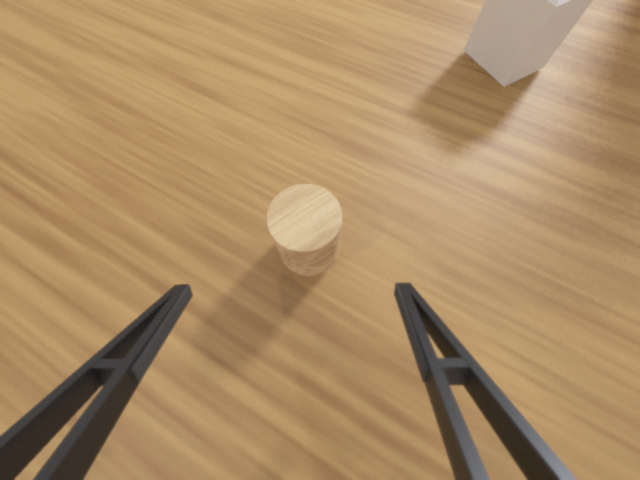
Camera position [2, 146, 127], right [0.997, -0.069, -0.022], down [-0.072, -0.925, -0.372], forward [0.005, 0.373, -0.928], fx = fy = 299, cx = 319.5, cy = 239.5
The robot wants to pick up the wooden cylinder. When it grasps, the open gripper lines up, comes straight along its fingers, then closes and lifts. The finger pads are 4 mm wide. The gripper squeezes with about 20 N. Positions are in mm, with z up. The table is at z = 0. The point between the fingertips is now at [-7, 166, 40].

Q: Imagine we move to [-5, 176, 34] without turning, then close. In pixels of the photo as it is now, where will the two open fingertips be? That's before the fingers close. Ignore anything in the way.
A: [206, 263] and [390, 262]

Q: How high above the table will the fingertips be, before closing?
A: 34 mm

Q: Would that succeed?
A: No.
